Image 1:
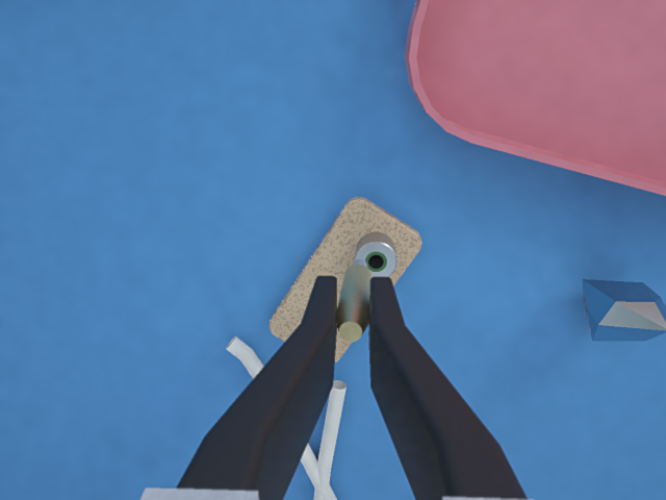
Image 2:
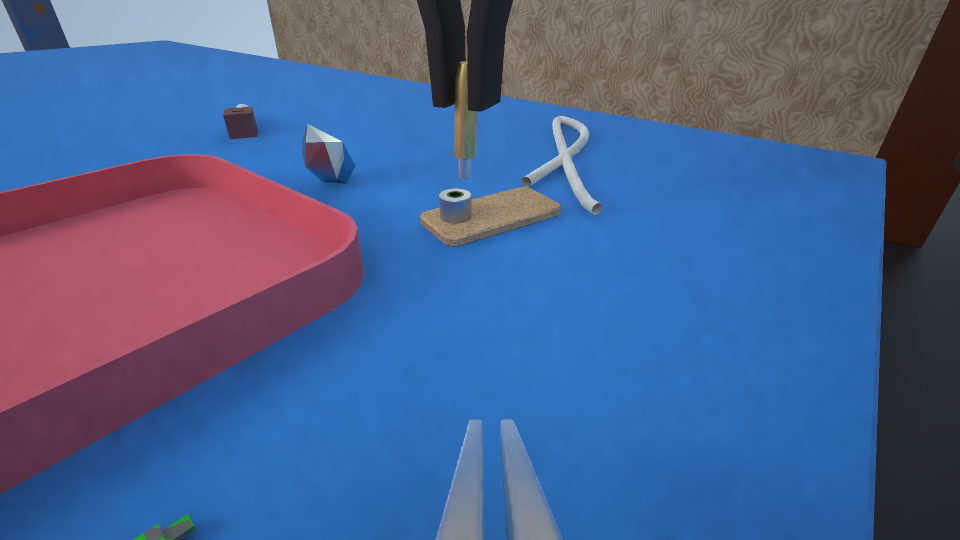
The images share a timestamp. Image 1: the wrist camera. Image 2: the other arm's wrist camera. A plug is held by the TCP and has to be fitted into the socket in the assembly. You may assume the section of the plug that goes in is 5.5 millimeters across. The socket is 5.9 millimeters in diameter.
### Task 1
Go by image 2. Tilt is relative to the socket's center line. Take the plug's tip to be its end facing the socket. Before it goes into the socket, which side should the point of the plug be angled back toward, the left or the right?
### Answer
It should be angled back toward the right.
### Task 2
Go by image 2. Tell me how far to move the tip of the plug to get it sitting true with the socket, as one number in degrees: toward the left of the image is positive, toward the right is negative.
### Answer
-2°
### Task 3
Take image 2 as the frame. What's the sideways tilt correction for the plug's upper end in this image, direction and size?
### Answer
Left, 2°
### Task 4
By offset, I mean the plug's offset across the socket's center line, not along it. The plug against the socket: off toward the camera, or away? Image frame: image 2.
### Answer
toward the camera
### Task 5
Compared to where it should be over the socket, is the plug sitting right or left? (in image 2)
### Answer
right
